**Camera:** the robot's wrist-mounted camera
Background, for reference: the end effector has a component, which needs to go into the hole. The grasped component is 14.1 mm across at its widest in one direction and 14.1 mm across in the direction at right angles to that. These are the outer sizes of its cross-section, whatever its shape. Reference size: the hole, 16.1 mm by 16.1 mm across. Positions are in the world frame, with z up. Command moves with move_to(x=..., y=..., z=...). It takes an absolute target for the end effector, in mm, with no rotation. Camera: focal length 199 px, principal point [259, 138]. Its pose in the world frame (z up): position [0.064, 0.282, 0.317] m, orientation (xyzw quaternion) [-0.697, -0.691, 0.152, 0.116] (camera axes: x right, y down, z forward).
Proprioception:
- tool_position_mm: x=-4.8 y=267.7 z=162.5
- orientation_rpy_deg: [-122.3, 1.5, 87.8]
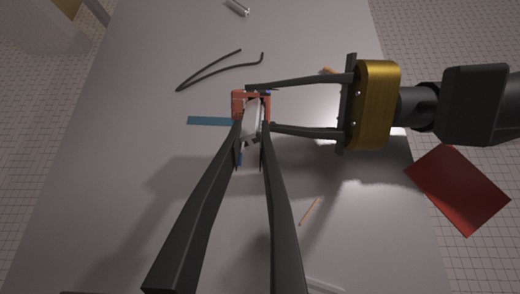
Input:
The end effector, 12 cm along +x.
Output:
move_to(x=115.2, y=267.7, z=162.5)
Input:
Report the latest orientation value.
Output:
[-122.3, 1.5, 87.8]
